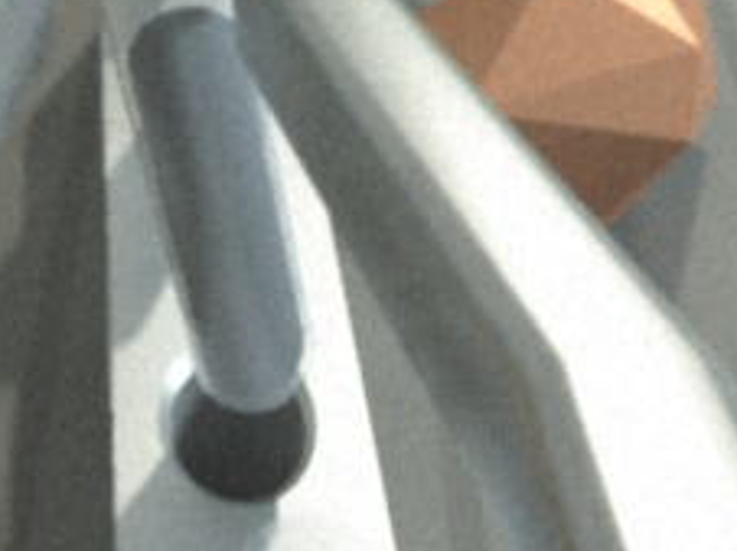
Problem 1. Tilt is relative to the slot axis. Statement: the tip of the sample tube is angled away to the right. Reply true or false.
true

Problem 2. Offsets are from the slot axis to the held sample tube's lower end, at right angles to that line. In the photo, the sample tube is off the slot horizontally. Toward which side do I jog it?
The left side

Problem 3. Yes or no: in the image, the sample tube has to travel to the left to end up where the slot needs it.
Yes

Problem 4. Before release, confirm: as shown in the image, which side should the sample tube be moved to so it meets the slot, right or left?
Left

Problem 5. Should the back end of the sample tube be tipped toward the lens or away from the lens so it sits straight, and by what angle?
Away from the lens, 2°
